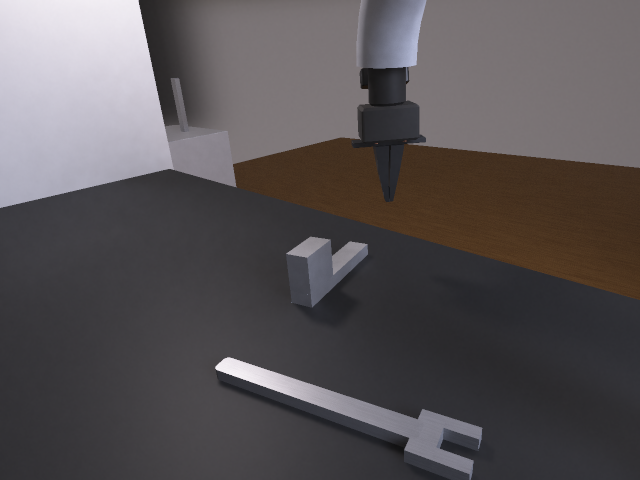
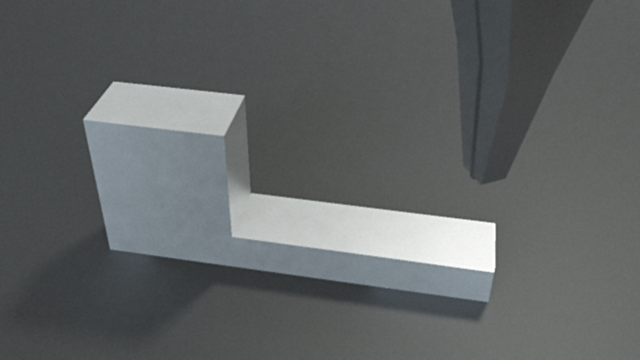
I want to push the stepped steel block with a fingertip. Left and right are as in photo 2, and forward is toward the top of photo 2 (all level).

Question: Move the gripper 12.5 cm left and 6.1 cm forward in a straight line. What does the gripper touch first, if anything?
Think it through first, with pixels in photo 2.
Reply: Path of the gripper's tip: (483, 175) to (98, 68)
Height above the table: 9.0 cm to 9.0 cm
Nothing is in the way.
Answer: Nothing
